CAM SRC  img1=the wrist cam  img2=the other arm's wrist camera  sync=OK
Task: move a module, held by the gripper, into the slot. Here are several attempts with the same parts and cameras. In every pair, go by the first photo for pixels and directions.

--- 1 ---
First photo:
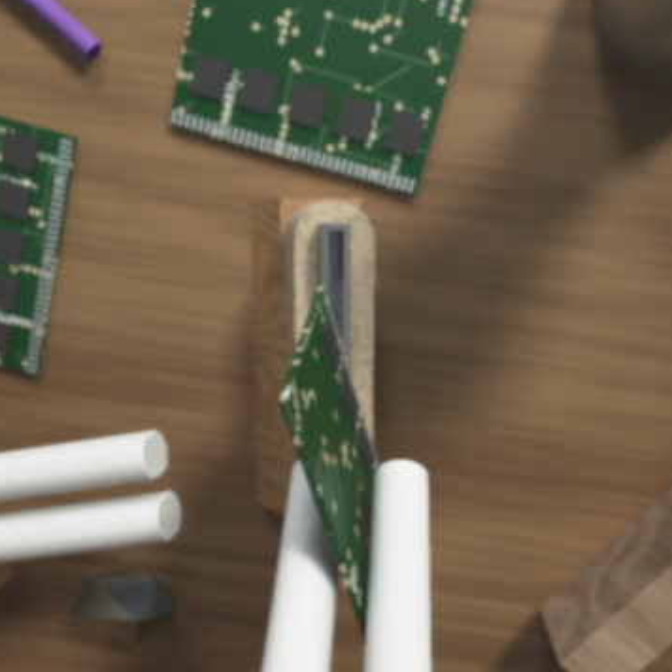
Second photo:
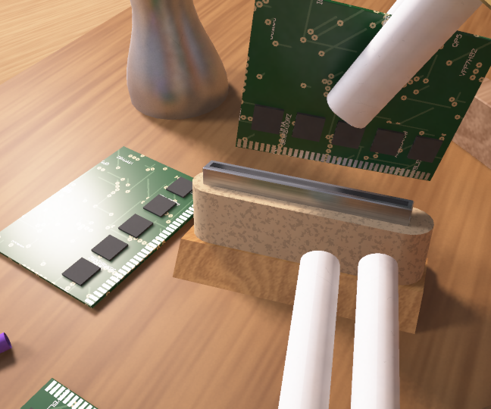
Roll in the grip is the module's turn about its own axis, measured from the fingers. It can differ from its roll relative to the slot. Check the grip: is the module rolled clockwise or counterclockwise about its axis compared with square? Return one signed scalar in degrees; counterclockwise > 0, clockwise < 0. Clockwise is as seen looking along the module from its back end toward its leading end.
17

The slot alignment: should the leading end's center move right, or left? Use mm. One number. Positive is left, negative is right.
5

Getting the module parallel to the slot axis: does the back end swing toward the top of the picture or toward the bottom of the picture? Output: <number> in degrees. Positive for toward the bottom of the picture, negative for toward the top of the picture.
-12

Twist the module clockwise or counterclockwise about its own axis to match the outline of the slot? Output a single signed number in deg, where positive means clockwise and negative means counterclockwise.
17
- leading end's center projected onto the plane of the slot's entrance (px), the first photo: (356, 413)

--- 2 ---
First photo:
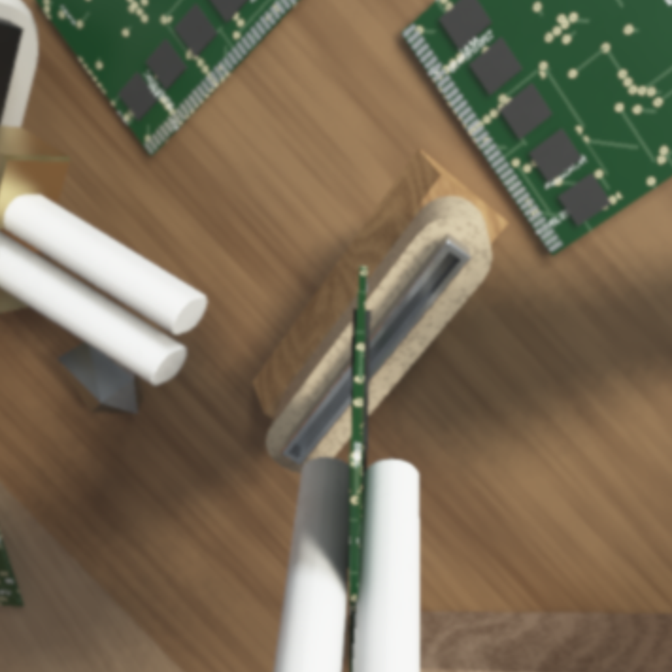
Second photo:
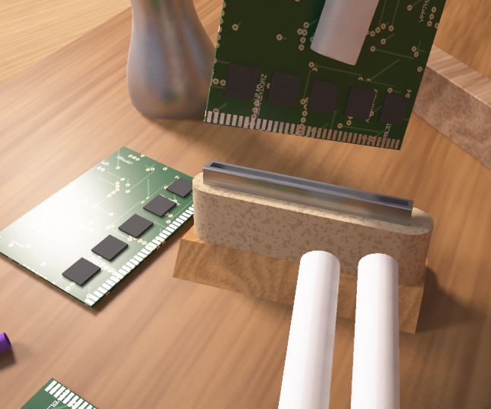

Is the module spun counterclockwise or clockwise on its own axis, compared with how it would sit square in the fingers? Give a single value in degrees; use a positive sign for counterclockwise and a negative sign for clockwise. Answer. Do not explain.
0

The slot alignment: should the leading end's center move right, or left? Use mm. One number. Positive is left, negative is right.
0

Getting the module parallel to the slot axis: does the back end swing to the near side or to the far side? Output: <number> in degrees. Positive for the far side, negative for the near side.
-10

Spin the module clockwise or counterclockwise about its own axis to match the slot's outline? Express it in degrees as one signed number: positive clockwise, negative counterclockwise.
34
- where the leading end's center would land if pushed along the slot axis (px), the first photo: (367, 364)

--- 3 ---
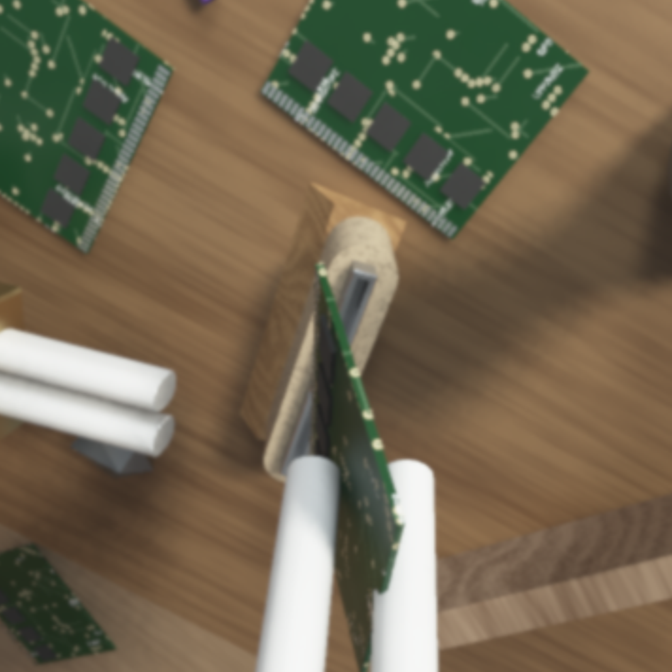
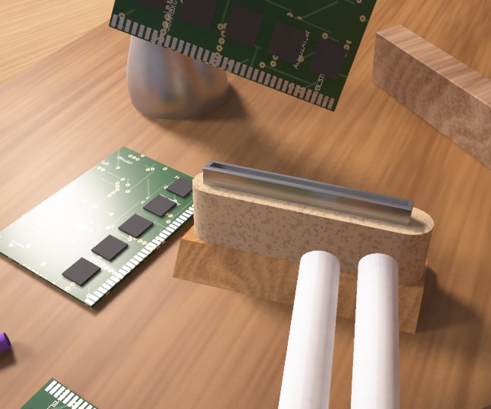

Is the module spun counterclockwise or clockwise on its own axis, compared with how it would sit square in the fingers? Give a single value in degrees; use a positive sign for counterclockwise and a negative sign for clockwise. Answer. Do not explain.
-4

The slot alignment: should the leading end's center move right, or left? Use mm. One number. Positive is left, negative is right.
-2

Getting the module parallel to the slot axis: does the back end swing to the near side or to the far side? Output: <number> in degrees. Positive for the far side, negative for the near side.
-17

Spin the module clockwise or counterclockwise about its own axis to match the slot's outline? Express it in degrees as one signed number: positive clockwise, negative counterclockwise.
17
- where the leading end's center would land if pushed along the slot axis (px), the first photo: (314, 303)

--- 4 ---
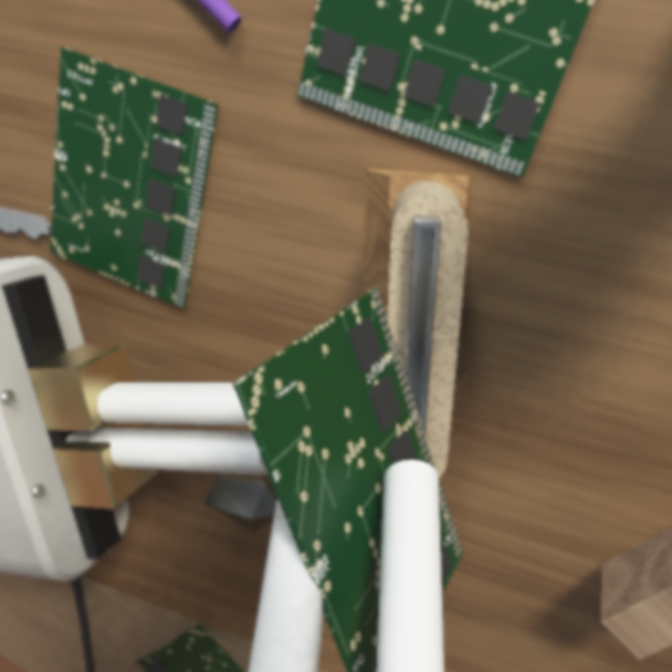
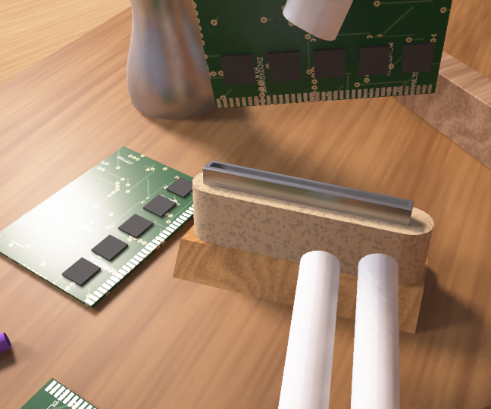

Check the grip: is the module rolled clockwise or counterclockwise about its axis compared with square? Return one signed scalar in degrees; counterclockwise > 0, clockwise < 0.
22

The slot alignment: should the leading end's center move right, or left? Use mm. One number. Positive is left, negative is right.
-1

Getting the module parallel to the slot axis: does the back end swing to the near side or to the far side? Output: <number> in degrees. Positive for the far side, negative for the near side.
3

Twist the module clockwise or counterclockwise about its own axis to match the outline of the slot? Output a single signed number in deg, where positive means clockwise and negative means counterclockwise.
22
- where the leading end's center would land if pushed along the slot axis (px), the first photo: (416, 374)

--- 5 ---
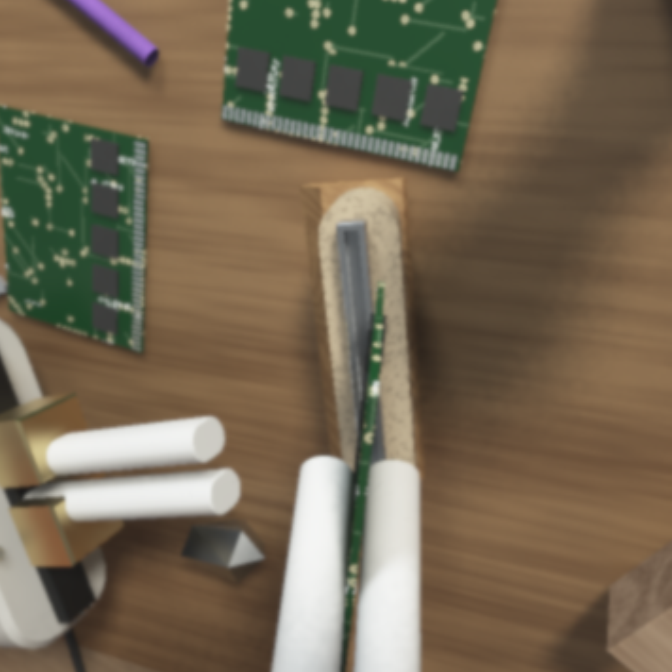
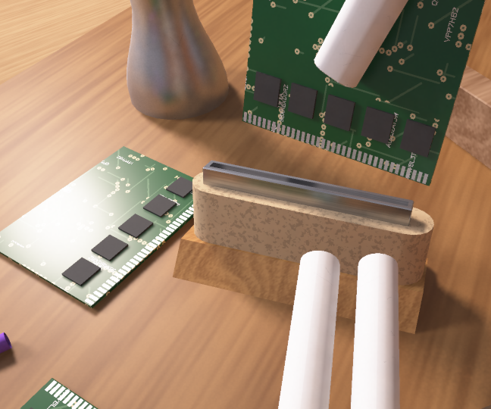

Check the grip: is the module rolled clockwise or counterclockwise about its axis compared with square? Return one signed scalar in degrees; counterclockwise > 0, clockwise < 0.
-4

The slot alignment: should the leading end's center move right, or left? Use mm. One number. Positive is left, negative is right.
3

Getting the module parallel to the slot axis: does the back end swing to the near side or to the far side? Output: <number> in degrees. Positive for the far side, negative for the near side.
-4

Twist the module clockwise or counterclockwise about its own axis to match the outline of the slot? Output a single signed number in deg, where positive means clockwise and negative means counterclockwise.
-11
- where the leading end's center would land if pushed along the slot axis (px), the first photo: (369, 400)
